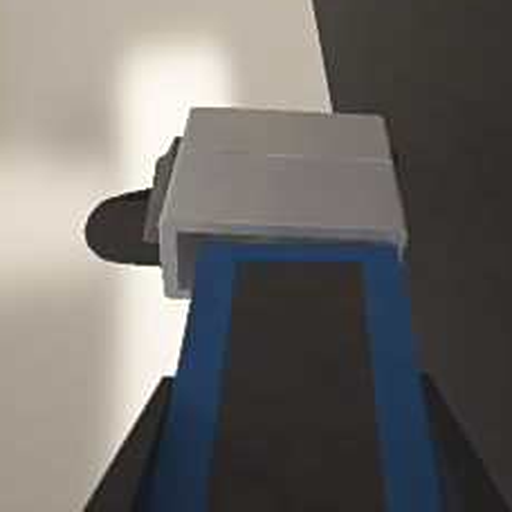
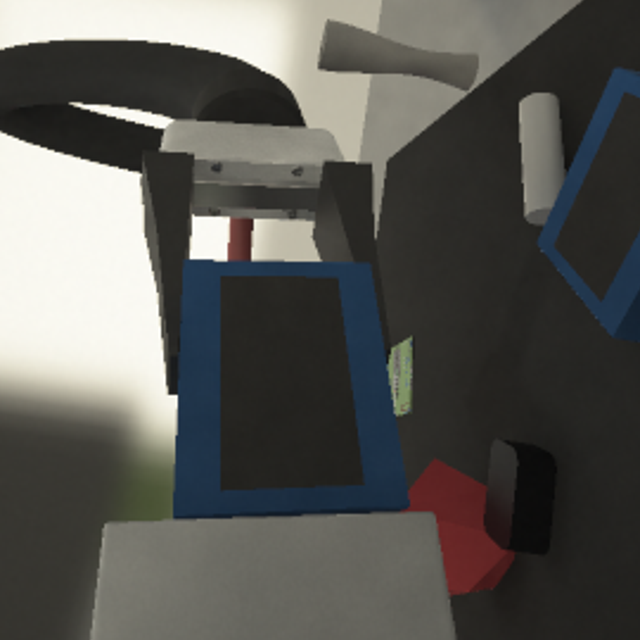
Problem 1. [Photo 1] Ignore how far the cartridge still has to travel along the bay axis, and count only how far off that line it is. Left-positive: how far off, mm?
-4.7 mm
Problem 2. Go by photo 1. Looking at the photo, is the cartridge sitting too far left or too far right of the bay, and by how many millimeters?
Too far right, 4.7 mm
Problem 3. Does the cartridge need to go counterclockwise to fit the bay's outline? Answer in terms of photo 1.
No
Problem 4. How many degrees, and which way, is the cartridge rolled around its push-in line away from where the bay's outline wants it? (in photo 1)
4° counterclockwise.
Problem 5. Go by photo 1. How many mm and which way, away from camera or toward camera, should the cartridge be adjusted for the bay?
2.3 mm away from the camera.
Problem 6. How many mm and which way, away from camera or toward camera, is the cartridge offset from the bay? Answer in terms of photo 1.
2.3 mm toward the camera.
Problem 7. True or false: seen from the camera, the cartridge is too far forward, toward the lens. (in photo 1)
True
